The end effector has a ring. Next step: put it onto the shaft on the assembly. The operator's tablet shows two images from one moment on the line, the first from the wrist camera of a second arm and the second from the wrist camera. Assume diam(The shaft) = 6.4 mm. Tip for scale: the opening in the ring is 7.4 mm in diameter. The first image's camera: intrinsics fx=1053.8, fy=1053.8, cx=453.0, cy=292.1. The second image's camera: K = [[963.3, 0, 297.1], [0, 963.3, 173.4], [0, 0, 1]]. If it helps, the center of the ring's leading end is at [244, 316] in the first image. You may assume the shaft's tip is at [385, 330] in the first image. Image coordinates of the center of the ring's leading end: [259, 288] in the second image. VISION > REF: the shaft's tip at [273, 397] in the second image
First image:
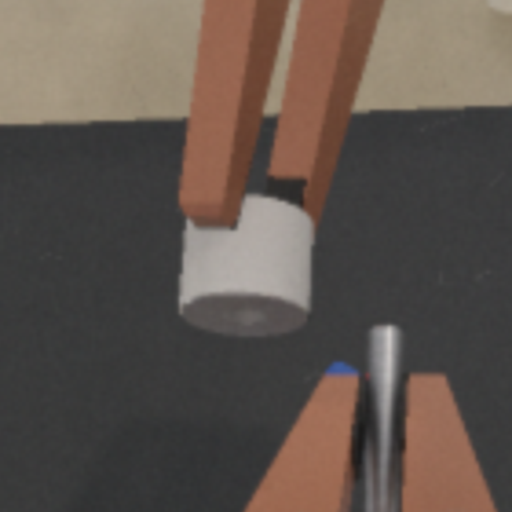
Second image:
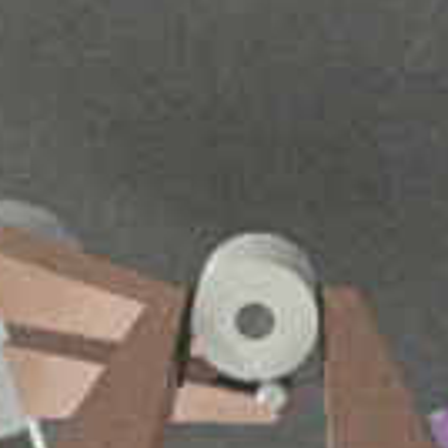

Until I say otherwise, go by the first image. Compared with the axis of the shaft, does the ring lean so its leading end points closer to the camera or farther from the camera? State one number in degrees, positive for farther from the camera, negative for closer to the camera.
0
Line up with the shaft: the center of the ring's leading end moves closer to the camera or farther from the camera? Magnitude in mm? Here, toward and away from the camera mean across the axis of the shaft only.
closer, 6.8 mm
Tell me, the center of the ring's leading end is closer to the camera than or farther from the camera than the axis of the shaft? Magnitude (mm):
farther, 6.8 mm
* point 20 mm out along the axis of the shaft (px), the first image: [387, 226]
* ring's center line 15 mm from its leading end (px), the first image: [249, 239]
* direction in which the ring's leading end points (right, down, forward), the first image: [0.02, 0.93, -0.36]
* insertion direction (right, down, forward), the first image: [0.01, 0.93, -0.36]
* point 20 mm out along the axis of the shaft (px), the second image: [270, 444]
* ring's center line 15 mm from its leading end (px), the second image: [255, 314]
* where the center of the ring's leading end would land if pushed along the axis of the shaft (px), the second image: [259, 281]
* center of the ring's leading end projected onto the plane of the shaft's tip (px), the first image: [243, 337]
